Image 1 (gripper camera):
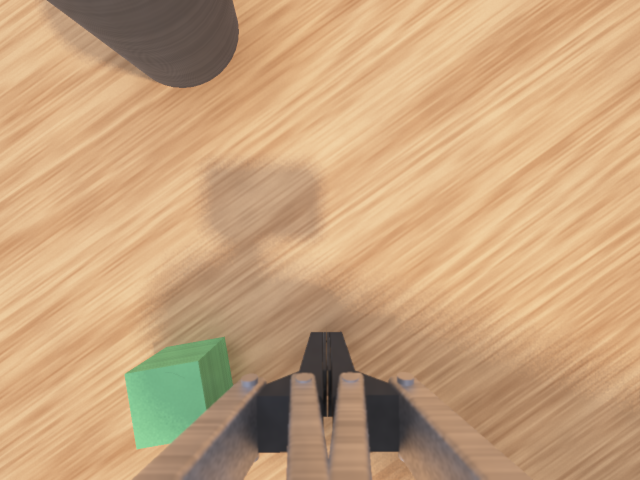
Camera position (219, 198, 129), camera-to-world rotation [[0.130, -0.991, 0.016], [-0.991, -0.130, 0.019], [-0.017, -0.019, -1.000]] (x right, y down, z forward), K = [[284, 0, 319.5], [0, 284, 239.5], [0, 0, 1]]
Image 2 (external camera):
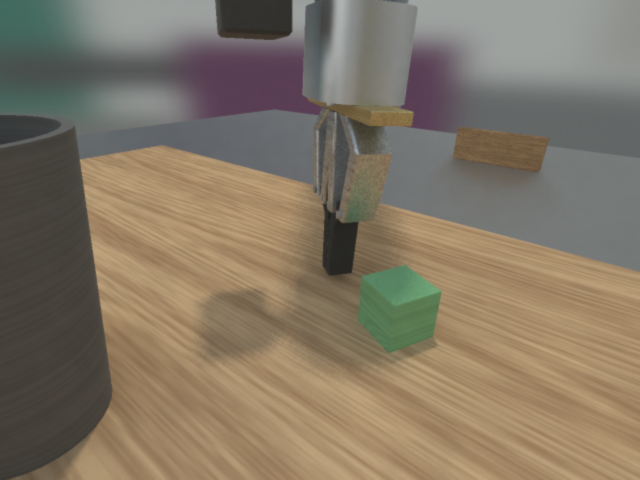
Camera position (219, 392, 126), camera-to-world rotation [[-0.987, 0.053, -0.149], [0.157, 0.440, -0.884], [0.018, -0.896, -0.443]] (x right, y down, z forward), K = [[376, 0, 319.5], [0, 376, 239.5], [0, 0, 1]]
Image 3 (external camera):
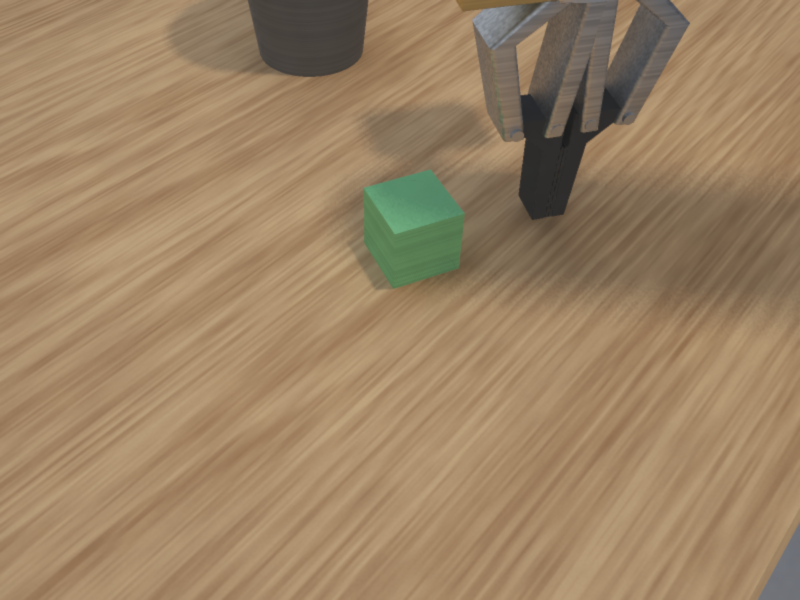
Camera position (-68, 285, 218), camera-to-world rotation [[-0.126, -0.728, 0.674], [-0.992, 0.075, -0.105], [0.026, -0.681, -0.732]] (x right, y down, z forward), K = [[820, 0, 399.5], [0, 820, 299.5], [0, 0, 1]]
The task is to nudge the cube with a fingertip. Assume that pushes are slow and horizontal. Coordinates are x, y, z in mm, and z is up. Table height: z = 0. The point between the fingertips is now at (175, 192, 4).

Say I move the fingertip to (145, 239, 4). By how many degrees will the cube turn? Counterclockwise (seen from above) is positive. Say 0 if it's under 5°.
-33

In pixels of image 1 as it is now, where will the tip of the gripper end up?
(210, 400)

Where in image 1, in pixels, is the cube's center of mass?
(185, 386)

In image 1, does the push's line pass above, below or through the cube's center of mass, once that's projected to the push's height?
Below it
